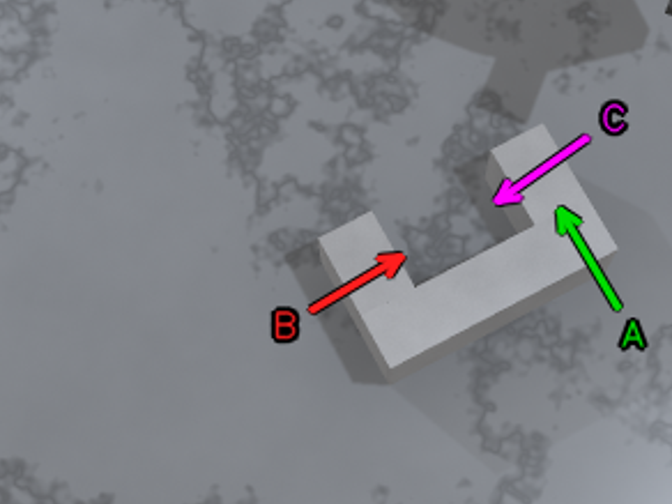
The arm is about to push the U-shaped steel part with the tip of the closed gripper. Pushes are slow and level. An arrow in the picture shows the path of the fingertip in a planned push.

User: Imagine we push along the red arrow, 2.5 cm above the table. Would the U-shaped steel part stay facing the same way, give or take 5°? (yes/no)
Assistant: no
